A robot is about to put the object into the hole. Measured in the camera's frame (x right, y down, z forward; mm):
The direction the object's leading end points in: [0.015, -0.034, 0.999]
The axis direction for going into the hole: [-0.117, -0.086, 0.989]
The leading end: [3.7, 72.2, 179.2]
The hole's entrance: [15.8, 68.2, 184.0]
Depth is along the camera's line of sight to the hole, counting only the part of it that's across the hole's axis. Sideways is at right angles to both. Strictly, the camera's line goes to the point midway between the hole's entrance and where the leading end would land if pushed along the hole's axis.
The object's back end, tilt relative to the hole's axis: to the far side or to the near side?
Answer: near side

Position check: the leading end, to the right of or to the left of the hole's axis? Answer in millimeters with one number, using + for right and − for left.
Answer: -13.1

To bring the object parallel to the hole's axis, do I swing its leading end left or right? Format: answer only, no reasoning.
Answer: left
